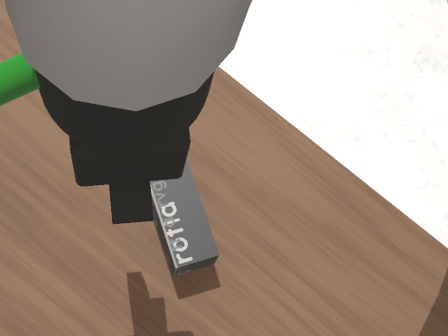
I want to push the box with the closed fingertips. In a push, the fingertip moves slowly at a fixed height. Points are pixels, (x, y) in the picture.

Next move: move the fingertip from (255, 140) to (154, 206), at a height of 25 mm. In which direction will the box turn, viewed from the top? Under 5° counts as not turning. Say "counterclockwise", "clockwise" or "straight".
counterclockwise
